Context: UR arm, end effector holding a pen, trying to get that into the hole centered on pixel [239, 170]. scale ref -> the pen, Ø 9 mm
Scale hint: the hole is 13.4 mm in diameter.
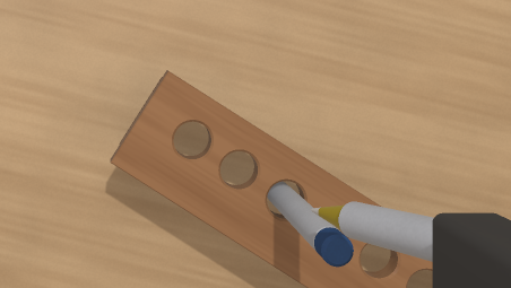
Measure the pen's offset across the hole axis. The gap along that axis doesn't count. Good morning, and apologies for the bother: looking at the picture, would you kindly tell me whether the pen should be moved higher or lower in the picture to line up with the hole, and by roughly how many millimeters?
Lower, by 1 mm

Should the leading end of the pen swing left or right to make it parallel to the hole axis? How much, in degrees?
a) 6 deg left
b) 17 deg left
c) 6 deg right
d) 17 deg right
d

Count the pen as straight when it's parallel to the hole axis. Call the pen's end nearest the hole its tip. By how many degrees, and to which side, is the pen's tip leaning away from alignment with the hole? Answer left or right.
17 degrees, left

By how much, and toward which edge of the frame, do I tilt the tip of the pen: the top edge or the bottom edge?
6° toward the top edge

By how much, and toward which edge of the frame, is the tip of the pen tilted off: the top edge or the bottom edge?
6° toward the bottom edge
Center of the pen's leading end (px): (312, 210)
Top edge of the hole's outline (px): (239, 151)
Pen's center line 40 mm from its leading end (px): (416, 235)
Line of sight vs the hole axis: 15 deg
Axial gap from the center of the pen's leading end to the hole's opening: 0.058 m
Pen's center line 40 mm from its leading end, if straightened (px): (367, 259)
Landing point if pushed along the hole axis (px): (265, 167)
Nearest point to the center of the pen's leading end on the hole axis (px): (279, 214)
